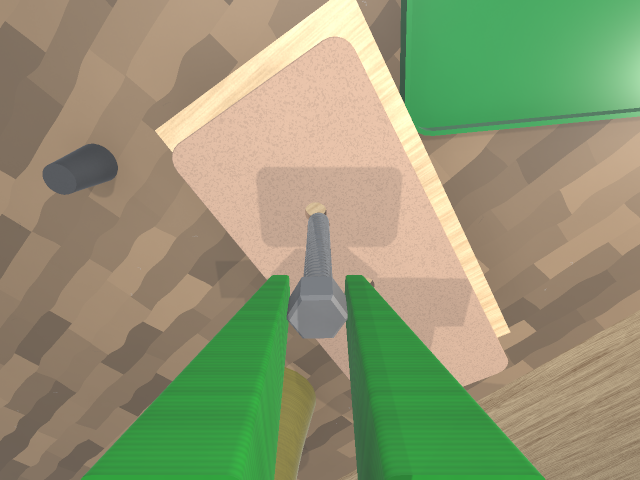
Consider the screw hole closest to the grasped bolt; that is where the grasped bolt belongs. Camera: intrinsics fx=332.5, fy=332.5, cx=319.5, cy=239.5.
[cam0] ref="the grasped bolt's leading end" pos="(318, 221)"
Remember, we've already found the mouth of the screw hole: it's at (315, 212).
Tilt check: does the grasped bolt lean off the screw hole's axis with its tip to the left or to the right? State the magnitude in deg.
0 deg
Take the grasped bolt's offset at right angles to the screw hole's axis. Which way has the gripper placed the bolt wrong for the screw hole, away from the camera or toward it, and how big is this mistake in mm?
Toward the camera, 3.6 mm.
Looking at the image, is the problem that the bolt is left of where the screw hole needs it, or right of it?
It's right of it.
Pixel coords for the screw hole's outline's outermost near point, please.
(315, 202)
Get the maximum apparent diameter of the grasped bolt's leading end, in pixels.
21
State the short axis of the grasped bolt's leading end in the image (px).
19
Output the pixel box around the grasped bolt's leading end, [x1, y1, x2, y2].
[308, 212, 328, 231]
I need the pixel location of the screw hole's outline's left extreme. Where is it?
(304, 212)
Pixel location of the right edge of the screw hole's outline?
(326, 212)
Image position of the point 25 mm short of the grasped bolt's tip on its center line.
(318, 255)
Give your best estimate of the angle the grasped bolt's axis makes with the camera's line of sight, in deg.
24
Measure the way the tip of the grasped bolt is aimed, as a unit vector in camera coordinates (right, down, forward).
[0.00, -0.45, 0.89]
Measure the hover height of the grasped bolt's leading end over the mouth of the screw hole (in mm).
17.8
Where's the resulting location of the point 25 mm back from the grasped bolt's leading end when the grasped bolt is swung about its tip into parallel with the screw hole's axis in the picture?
(318, 255)
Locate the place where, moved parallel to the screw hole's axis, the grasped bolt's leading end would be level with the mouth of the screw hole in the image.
(318, 204)
